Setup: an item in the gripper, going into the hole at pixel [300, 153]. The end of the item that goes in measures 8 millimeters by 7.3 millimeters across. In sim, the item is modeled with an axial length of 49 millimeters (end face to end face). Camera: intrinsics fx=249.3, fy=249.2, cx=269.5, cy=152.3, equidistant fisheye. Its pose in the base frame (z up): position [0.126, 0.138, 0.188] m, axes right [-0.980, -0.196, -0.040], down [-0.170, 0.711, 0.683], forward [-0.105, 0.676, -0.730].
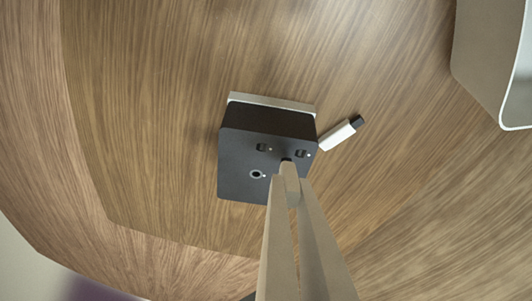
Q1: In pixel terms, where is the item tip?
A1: (285, 161)

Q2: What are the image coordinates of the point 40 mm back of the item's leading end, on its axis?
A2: (290, 191)

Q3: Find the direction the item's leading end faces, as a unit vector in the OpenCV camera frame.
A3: [-0.02, -0.42, 0.91]

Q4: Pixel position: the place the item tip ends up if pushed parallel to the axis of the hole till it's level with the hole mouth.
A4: (285, 157)

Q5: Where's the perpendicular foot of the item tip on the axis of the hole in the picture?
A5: (300, 157)

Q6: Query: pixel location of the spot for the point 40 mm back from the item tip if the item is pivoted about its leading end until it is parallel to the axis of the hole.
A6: (285, 205)

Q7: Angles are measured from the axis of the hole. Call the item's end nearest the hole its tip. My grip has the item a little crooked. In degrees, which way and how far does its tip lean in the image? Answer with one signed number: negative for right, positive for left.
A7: 5°

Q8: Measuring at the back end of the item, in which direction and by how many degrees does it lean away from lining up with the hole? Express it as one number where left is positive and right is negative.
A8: -5°

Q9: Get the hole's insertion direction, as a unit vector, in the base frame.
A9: [0.00, 0.00, -1.00]

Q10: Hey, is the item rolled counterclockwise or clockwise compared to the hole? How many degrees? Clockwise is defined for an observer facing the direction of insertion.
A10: Unclear from this view: probably between 5 degrees clockwise and 26 degrees counterclockwise. A closer look or another angle would help.

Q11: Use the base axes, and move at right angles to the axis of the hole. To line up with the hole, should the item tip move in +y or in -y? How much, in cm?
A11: -y, 0.7 cm

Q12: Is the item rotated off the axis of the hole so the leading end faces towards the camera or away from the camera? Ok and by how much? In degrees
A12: Away, 18 degrees

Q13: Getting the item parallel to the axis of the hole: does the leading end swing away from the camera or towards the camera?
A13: Towards

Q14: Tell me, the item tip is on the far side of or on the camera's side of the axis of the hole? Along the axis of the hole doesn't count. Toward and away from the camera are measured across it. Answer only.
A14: Far side

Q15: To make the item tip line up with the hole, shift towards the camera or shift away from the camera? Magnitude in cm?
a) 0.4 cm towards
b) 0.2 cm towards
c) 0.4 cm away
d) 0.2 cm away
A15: a

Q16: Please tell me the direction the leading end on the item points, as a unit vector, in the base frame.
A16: [-0.01, 0.32, -0.95]
